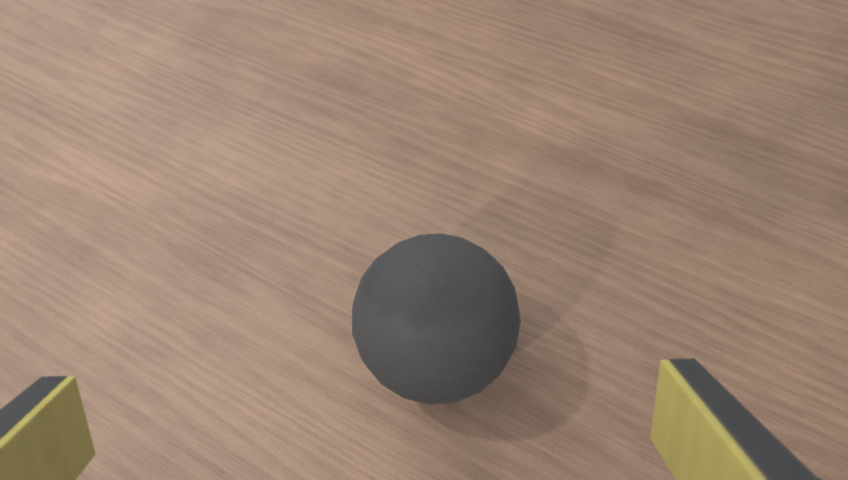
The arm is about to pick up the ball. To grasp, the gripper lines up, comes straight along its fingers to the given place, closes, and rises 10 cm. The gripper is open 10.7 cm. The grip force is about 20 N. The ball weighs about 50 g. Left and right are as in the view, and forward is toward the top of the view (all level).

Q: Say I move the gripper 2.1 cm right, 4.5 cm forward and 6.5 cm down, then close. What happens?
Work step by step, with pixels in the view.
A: Open fingertips: [295, 323] and [619, 315]
Their height above the table: 2.4 cm
Way in: clear.
The fingers overlap it by 2.9 cm from their tips.
Width at the pads: 5.3 cm
Once gripped, the pads press on it head-on.
Weight: about 50 g
Center of mass: [435, 317]
The pads can hold that.
Answer: It's held firmly, and lifts cleanly.
